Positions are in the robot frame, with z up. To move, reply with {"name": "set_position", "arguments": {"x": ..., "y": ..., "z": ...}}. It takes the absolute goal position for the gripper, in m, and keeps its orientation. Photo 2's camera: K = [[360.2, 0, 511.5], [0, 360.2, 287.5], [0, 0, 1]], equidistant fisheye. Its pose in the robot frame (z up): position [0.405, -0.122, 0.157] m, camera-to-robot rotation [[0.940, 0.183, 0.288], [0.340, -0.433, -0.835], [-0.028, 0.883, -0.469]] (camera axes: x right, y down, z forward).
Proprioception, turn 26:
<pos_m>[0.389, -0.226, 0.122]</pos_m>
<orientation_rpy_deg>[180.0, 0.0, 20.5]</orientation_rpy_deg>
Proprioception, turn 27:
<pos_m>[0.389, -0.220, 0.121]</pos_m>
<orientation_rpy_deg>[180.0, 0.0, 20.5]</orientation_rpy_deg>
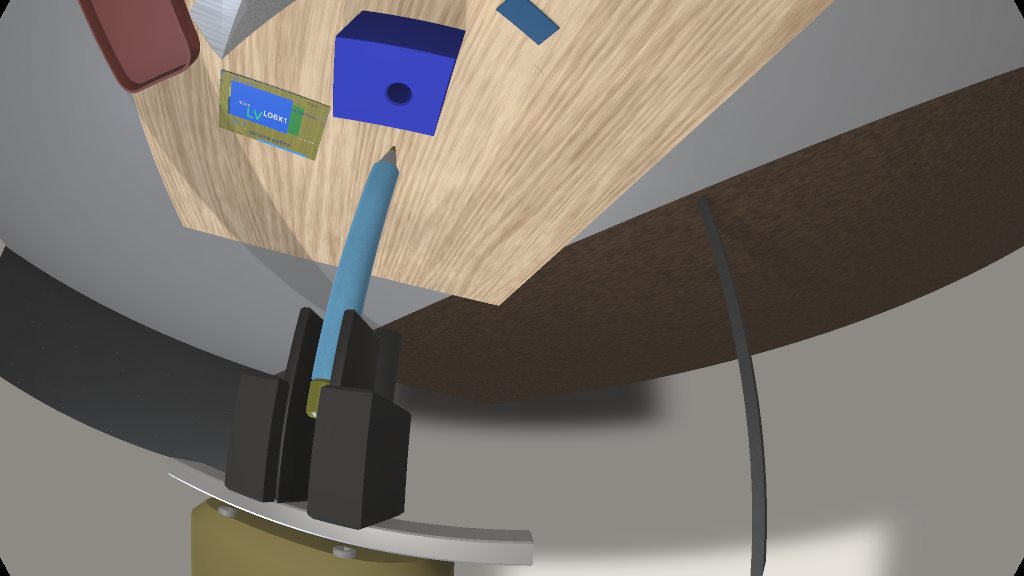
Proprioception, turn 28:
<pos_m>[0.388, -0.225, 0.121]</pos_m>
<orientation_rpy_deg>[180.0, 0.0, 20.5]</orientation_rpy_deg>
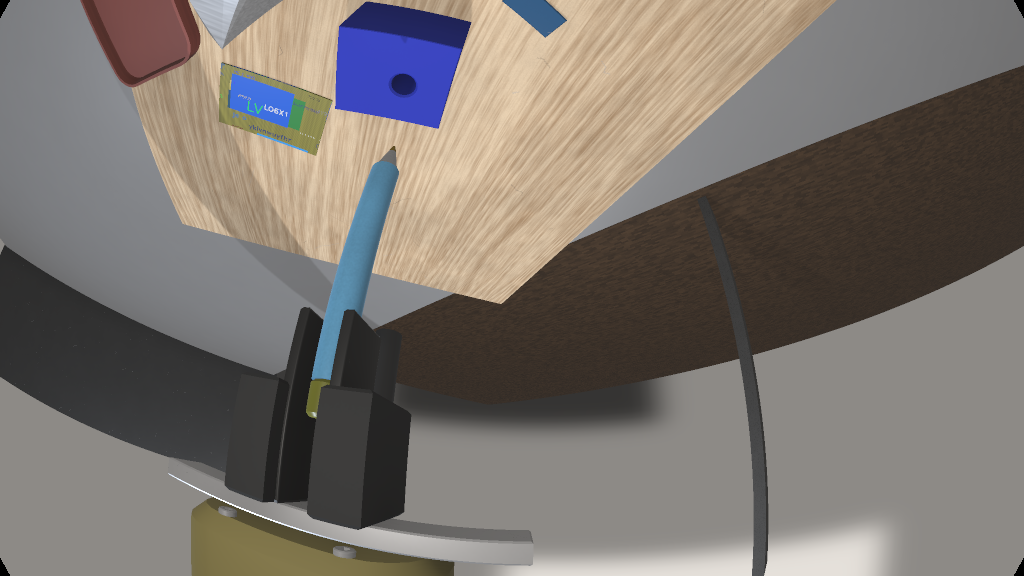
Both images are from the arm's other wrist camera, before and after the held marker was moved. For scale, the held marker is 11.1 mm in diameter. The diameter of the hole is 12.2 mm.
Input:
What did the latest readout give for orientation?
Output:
[180.0, 0.0, 20.5]

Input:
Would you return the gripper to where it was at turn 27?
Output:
{"name": "set_position", "arguments": {"x": 0.389, "y": -0.220, "z": 0.121}}

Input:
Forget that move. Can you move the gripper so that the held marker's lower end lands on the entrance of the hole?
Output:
{"name": "set_position", "arguments": {"x": 0.382, "y": -0.219, "z": 0.083}}
